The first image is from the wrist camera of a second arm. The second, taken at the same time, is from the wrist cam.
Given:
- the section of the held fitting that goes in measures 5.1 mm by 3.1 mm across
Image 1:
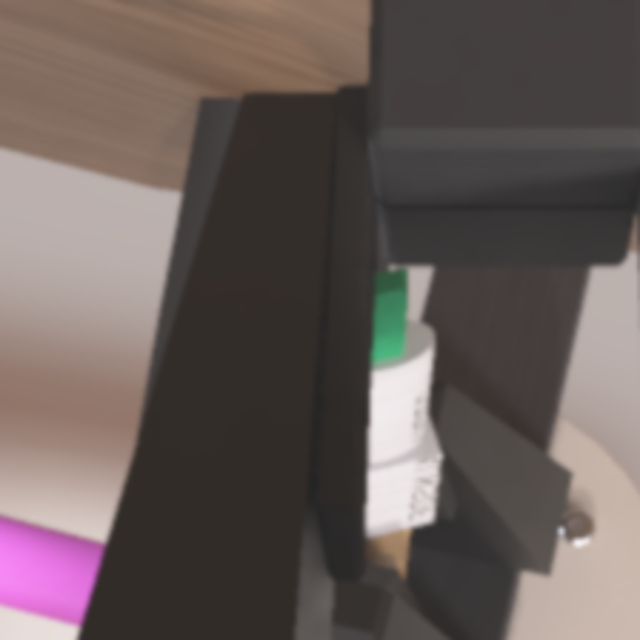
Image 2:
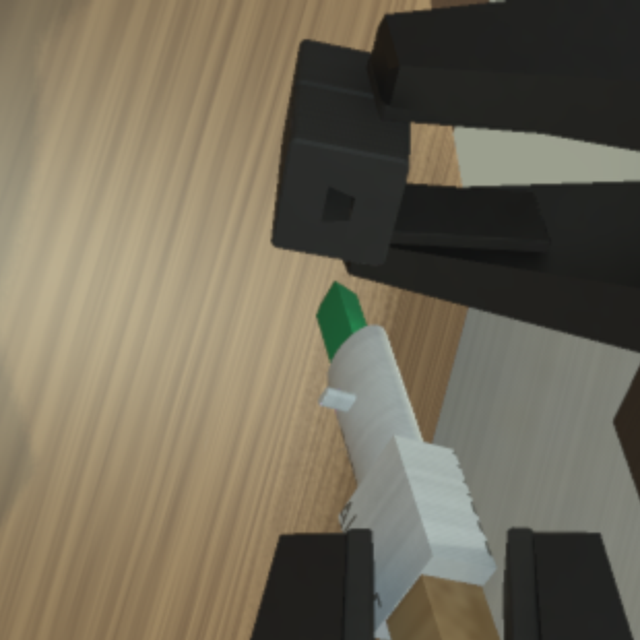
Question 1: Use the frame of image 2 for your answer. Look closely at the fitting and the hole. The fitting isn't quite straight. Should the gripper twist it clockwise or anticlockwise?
anticlockwise

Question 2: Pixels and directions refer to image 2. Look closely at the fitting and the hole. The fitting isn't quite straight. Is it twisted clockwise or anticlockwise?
clockwise

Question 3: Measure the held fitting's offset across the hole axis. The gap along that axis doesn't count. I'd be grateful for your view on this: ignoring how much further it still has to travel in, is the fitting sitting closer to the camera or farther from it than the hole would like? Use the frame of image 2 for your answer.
closer

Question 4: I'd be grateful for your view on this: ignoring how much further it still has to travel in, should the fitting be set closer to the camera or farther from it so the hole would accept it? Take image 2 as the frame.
farther

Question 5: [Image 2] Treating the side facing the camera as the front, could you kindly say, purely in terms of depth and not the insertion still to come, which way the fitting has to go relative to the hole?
Toward the back

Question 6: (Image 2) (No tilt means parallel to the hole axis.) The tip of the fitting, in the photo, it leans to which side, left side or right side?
left

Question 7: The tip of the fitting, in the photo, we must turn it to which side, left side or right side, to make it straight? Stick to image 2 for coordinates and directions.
right

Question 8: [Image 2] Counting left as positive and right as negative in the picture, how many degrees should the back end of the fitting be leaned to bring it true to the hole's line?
14°

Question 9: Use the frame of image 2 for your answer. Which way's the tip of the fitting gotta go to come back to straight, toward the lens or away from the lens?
Toward

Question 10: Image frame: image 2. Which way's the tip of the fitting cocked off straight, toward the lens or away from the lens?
Away

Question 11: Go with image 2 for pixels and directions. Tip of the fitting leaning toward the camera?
No
